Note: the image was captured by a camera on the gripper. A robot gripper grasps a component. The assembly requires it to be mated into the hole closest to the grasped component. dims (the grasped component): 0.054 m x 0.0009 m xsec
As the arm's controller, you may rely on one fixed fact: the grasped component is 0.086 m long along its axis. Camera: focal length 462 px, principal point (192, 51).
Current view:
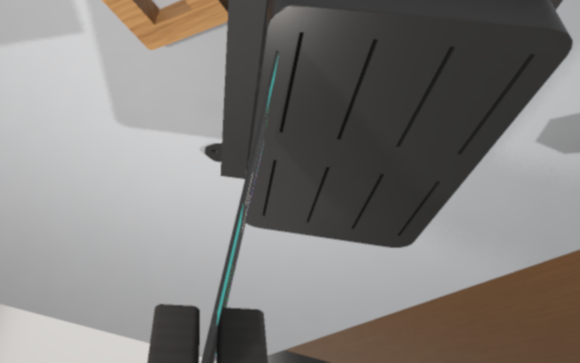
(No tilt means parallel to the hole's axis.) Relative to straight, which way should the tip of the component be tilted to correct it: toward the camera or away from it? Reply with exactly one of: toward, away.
away

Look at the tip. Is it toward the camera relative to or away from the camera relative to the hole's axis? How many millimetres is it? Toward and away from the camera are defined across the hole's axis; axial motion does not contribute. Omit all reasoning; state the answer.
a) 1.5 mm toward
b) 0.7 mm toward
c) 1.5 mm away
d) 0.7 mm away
a

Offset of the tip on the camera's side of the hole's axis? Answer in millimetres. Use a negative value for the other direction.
1.5

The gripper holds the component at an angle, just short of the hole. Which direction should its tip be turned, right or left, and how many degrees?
Left, 8 degrees

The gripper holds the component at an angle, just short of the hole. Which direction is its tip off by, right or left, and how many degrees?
Right, 8 degrees

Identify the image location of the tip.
(269, 103)

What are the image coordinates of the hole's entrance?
(290, 88)

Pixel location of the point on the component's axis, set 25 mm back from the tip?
(253, 168)

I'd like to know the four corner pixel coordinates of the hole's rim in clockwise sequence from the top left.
(299, 34), (303, 34), (283, 131), (279, 130)

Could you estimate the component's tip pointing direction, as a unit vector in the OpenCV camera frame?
[0.29, -0.72, 0.63]

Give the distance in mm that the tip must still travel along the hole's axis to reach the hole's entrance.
8.2 mm

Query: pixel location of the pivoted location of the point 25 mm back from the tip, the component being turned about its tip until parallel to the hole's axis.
(265, 168)

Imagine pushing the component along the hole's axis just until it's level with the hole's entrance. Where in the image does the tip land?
(270, 84)

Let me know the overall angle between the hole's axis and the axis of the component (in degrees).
8
